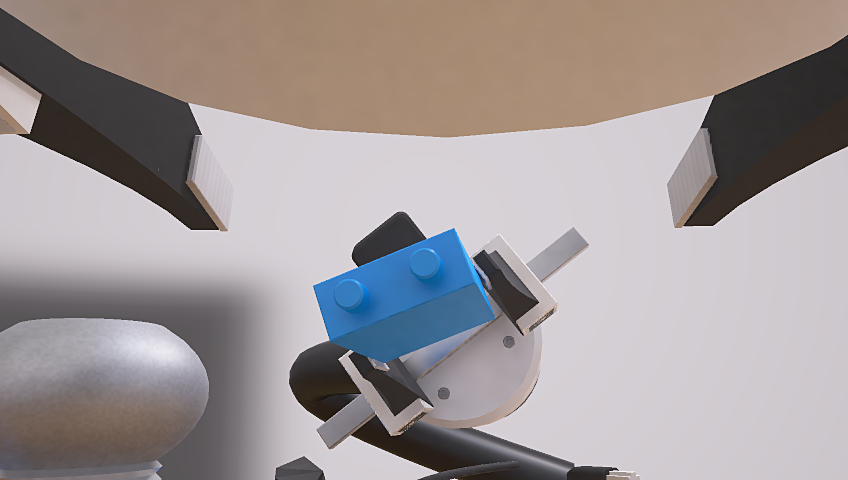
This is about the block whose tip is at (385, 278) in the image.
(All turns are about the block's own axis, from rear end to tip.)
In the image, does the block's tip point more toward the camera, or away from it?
Toward

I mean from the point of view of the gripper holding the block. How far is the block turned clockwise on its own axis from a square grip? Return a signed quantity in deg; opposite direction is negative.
-17

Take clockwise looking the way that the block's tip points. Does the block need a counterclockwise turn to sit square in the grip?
No

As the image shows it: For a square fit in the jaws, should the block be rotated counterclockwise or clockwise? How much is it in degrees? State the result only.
Counterclockwise, 17 degrees

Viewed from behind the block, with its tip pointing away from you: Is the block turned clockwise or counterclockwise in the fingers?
Counterclockwise
